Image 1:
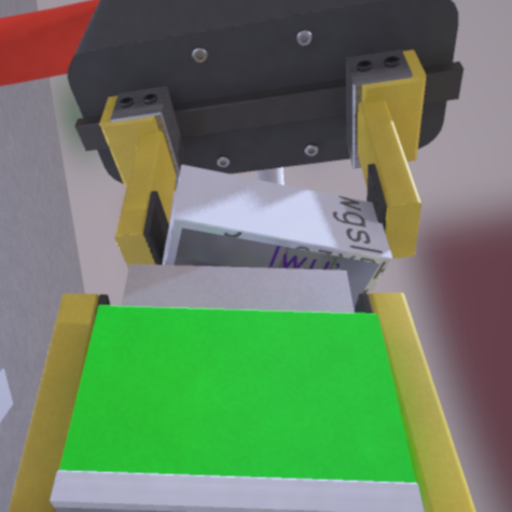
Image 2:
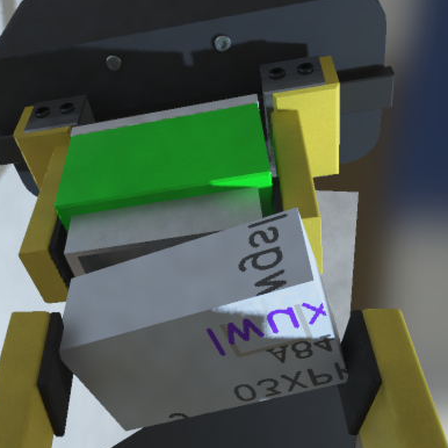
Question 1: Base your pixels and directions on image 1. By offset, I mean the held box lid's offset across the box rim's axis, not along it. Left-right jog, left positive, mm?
7.6 mm
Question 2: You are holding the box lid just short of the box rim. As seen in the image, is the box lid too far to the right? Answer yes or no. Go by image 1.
Yes
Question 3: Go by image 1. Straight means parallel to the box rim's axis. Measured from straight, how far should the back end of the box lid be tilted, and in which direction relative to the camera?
3°, toward the camera
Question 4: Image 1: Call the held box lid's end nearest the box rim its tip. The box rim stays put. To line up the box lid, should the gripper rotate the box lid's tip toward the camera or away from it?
Rotate the tip 3° away from the camera.
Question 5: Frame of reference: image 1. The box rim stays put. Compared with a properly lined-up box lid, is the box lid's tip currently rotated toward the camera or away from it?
The tip is rotated 3° toward the camera.
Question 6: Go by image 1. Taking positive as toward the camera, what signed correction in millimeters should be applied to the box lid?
+2.9 mm
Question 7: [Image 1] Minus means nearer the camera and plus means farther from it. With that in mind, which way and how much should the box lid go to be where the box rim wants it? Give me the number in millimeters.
-2.9 mm
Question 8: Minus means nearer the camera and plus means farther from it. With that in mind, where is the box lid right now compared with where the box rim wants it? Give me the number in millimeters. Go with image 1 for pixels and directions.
+2.9 mm
